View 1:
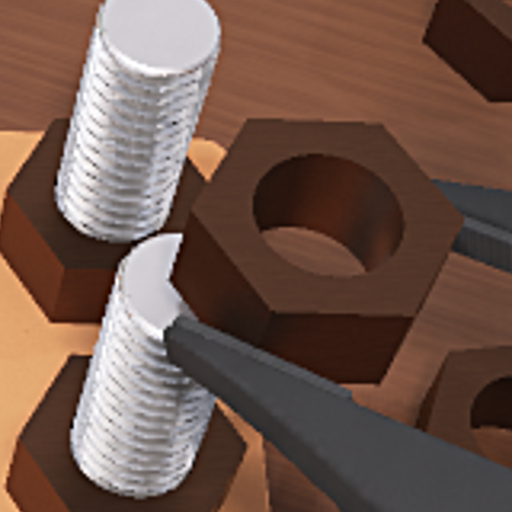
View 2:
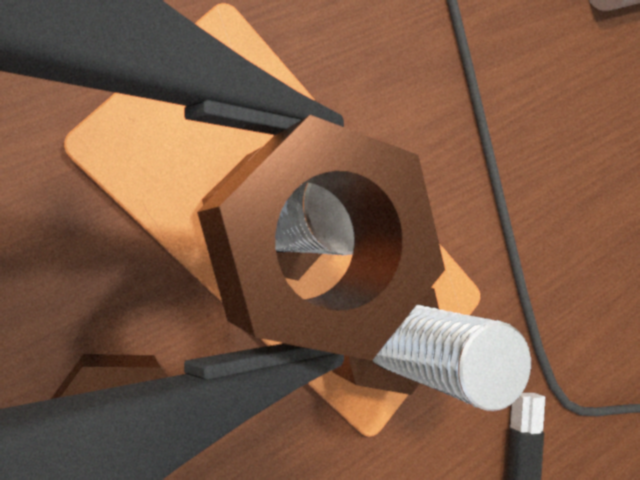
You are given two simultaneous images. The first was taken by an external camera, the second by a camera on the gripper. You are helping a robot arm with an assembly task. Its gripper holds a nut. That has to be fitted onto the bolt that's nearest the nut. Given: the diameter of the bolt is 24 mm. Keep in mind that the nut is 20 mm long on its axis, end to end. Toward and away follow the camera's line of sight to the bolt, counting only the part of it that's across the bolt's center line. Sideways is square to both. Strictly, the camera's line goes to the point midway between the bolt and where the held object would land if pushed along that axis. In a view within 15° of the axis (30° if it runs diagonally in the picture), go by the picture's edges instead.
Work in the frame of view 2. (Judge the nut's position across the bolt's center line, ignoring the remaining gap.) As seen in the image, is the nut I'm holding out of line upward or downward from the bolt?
downward
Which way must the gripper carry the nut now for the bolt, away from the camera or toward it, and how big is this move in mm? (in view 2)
Away from the camera, 16.4 mm.
